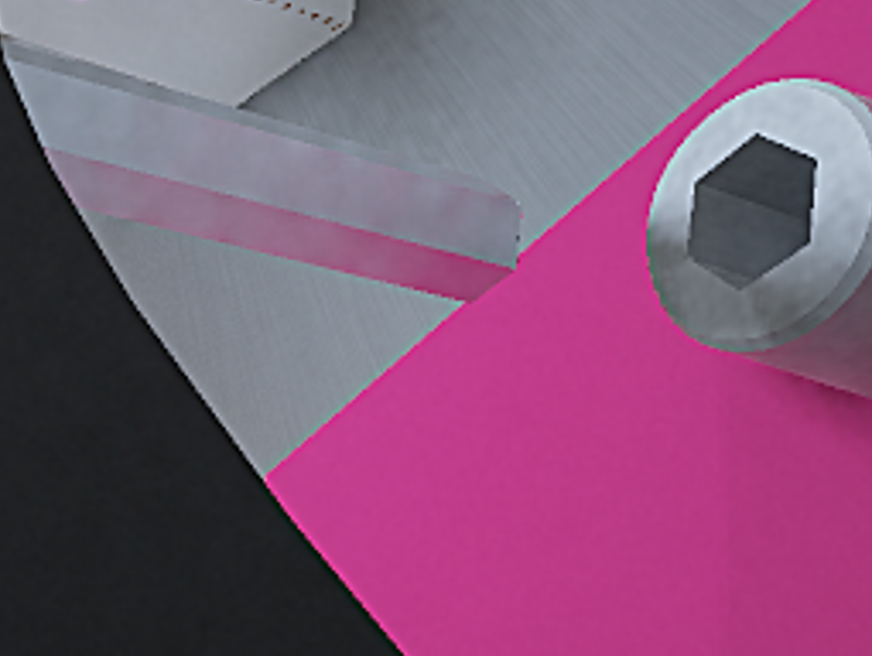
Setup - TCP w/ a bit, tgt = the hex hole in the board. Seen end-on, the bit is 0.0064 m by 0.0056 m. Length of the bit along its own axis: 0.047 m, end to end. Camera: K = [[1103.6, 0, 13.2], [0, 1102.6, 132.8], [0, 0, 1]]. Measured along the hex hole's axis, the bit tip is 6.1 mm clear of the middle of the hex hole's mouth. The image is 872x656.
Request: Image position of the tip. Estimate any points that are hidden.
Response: x=482, y=241
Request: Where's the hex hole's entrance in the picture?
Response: x=748, y=210
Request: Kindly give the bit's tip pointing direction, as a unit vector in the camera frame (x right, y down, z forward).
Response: [0.93, 0.24, 0.29]
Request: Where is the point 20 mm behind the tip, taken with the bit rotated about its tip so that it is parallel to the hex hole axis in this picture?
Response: x=114, y=120
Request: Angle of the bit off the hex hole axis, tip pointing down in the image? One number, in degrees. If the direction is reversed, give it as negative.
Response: -2
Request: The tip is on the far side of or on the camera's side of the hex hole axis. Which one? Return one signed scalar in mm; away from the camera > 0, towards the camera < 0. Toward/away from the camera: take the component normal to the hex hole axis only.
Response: 8.1
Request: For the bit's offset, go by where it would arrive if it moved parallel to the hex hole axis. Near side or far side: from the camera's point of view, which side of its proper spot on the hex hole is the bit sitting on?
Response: Far side
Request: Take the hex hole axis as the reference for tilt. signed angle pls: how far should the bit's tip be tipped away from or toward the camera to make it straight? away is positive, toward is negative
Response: -9°
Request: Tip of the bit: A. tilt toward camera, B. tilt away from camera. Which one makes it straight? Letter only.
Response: A
